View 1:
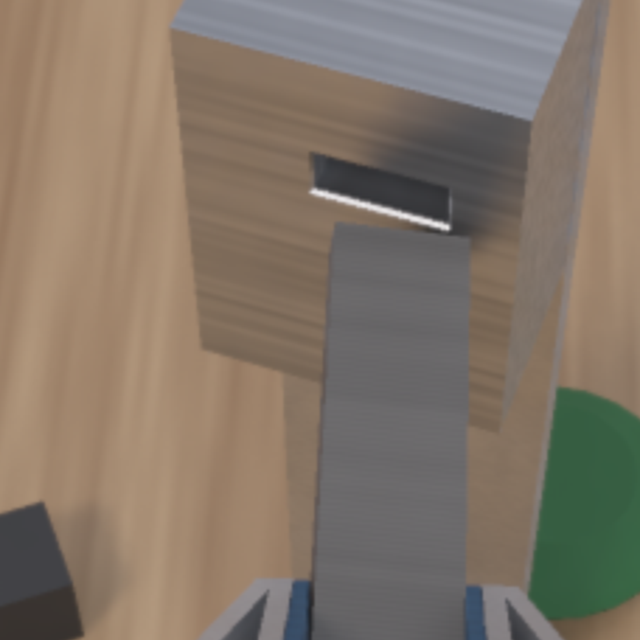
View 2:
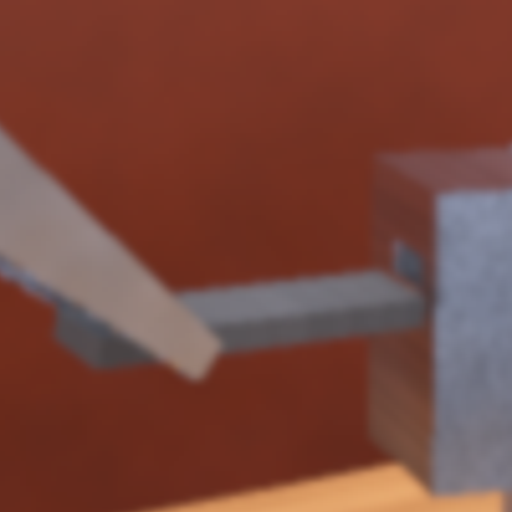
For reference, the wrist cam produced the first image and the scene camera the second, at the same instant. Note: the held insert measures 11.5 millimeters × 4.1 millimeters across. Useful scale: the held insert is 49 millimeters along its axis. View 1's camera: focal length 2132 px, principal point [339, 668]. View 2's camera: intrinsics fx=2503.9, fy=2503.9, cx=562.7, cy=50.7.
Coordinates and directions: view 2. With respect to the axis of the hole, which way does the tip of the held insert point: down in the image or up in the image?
up

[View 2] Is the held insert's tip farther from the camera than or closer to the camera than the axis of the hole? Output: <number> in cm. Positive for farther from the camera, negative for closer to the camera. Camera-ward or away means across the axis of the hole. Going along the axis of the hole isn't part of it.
-0.14

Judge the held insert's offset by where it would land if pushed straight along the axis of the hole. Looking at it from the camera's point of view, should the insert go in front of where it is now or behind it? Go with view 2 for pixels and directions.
behind

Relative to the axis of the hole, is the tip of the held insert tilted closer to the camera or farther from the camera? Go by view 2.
farther

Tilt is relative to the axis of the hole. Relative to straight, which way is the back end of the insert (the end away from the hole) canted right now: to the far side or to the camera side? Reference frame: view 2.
Camera side

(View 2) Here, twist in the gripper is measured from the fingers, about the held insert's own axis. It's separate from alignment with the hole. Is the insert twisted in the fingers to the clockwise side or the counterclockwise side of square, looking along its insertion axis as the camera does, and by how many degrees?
the clockwise side, 8 degrees

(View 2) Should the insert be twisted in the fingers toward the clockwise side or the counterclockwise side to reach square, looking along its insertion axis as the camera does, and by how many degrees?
the counterclockwise side, 8 degrees

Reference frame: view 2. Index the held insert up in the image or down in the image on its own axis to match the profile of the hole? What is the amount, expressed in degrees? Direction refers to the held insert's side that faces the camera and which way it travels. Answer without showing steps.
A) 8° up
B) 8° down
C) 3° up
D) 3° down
A
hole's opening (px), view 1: [380, 190]
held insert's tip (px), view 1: [399, 245]
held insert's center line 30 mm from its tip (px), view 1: [388, 539]
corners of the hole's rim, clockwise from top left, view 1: [312, 153], [449, 190], [447, 227], [313, 191]
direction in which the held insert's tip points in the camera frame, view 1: [0.04, -0.86, 0.51]
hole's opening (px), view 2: [409, 266]
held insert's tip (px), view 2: [400, 298]
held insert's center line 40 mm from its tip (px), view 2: [140, 330]
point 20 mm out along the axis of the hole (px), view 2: [267, 274]
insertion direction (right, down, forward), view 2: [0.93, -0.02, 0.36]
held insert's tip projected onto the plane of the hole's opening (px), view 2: [413, 297]
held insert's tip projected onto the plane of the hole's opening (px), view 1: [406, 229]
